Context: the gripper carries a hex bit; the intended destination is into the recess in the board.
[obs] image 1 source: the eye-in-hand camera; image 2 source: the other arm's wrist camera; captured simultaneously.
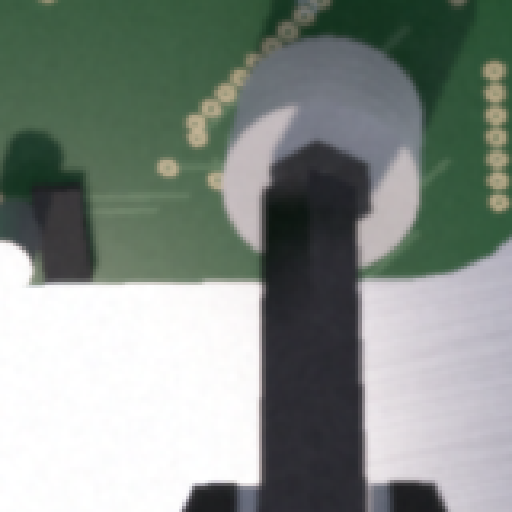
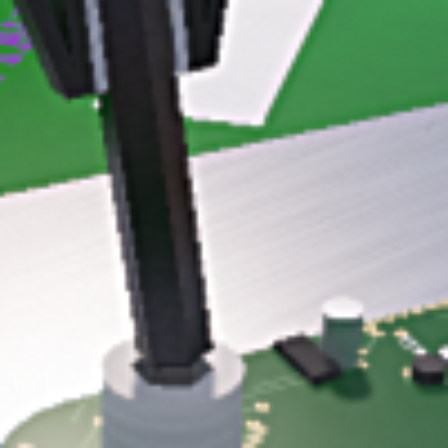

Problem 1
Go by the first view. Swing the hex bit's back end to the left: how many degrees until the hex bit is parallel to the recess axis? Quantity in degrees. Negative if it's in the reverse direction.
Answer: 5
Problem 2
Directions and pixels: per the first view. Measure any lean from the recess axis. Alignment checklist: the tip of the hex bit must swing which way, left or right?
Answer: right
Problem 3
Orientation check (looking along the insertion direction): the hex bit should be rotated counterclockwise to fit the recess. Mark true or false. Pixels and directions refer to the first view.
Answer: True
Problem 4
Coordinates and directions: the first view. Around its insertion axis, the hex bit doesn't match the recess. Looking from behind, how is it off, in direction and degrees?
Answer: Clockwise by 4°
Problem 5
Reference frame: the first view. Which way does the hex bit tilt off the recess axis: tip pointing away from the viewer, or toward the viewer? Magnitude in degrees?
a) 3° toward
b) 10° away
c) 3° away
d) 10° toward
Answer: d
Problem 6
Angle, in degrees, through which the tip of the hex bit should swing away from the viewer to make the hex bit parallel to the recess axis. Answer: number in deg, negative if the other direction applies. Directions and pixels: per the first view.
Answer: 10
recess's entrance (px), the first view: (320, 189)
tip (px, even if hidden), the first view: (309, 203)
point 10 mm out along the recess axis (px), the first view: (312, 259)
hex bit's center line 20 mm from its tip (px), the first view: (311, 394)
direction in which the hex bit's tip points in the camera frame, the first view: [-0.01, -0.62, 0.78]
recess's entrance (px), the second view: (171, 367)
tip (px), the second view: (176, 355)
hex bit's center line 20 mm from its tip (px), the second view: (150, 174)
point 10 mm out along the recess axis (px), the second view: (172, 284)
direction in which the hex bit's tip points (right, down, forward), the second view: [0.11, 0.89, 0.45]
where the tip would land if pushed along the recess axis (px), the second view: (175, 362)
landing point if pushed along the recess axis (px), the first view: (310, 198)
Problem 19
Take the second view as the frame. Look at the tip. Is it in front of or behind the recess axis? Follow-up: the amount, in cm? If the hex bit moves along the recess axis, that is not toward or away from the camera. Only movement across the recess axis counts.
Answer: behind, 0.10 cm
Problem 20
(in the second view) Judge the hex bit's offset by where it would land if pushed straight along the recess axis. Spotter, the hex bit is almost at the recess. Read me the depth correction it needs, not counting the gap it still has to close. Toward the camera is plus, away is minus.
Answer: +1.0 mm
